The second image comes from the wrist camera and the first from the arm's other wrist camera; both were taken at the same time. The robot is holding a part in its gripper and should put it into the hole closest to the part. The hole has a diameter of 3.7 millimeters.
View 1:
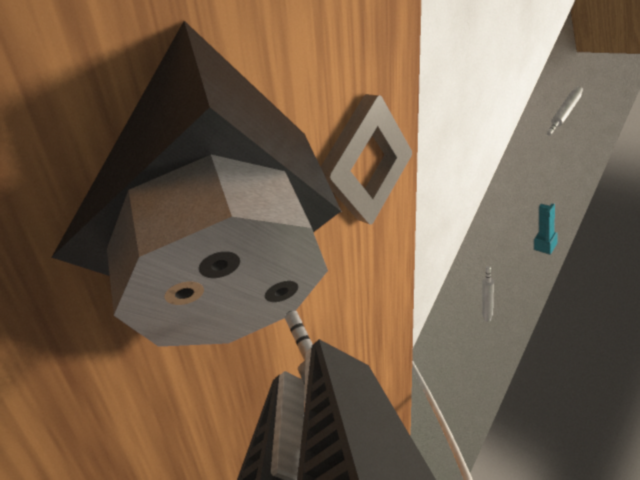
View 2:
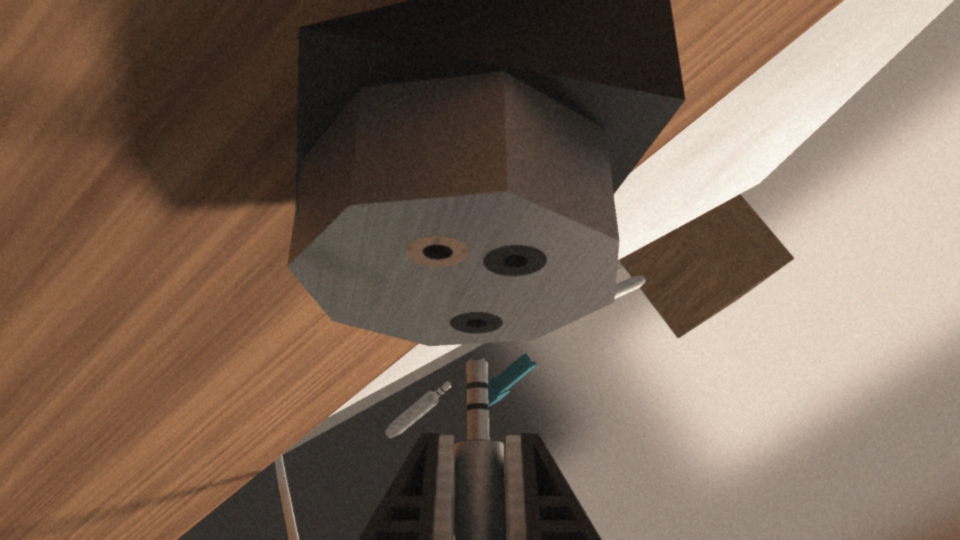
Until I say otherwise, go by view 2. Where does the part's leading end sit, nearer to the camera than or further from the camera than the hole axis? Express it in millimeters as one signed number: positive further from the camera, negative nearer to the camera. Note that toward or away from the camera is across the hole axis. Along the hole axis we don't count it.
0.0
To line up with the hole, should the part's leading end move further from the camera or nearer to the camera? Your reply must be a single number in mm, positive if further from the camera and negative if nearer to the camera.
0.0
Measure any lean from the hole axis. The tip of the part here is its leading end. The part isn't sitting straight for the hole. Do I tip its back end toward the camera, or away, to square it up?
Toward
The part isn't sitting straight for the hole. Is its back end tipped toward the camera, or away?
Away
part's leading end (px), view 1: [289, 313]
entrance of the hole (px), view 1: [281, 291]
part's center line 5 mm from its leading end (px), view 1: [297, 329]
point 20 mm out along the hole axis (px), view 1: [307, 359]
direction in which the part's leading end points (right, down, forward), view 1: [-0.42, -0.74, 0.52]
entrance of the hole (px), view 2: [476, 323]
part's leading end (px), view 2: [476, 359]
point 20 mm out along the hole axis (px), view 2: [477, 438]
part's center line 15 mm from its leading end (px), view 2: [478, 450]
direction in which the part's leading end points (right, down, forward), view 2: [-0.02, -0.92, 0.40]
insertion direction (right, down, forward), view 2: [-0.01, -0.88, 0.47]
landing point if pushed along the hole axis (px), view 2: [476, 323]
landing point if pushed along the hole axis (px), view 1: [281, 291]
